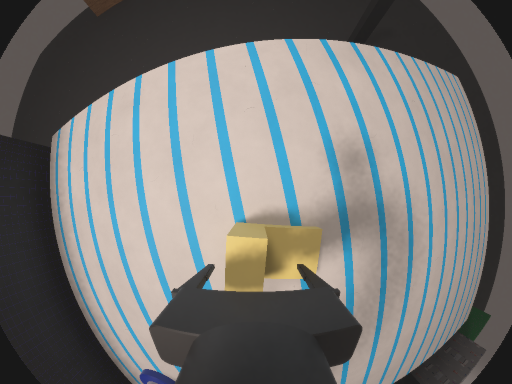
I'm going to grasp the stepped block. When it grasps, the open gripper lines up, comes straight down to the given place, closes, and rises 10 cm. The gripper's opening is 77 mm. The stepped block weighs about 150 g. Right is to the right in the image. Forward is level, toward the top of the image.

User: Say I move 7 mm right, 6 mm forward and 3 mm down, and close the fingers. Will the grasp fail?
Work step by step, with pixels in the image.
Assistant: Open fingertips: (222, 260) and (303, 259)
Their height above the table: 33 mm
Way in: clear.
The fingers overlap it by 34 mm from their tips.
Width at the pads: 29 mm
Once gripped, the pads press on it head-on.
Weight: about 150 g
Center of mass: (262, 256), 15 mm horizontally from the middle of where it's gripped
The pads can hold that.
Answer: No.
